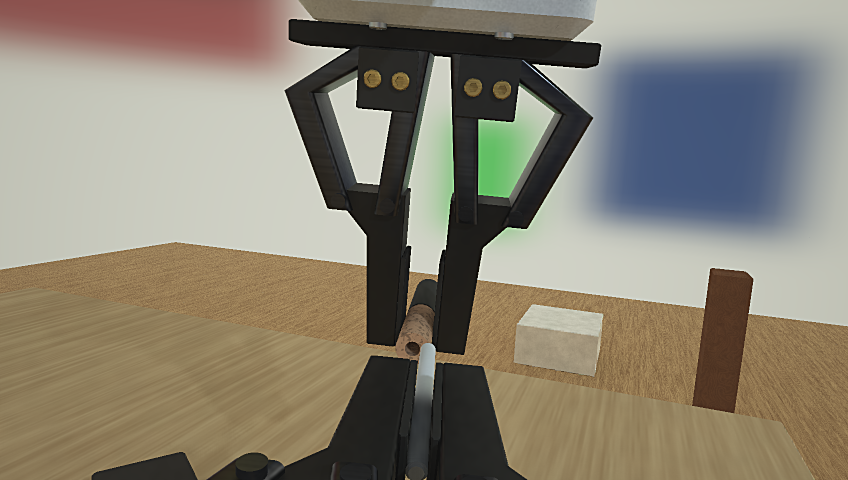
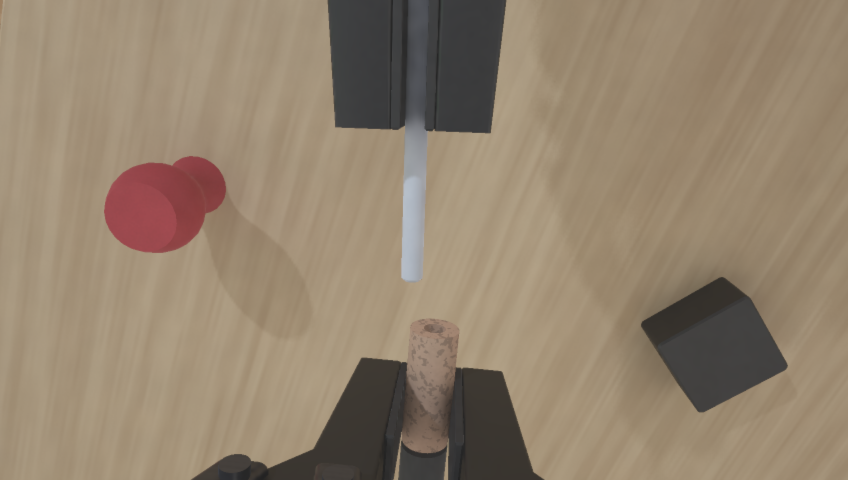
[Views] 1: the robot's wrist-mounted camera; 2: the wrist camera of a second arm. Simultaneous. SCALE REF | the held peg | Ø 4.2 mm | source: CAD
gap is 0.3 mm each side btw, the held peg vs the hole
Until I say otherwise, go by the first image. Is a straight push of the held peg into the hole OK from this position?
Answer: No. Tilt the held peg's back end 2.6° left, pivoting on its tip. Move the held peg 4 mm left and 7 mm to the far side. Then push it straight in.
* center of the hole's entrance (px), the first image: (412, 348)
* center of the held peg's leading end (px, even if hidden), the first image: (428, 349)
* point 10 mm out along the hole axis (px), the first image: (408, 362)
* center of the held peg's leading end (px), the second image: (411, 280)
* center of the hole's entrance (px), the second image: (434, 328)
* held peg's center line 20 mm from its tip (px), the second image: (414, 179)
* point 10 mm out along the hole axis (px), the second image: (439, 284)
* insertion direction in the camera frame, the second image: [-0.08, 0.96, 0.27]
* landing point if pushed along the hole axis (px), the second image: (407, 337)
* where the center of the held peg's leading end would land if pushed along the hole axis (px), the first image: (431, 332)
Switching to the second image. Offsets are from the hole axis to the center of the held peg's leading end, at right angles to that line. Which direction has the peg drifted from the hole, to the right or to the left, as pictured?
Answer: It has drifted to the left.
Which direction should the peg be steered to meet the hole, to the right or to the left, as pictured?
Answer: It should be steered to the right.
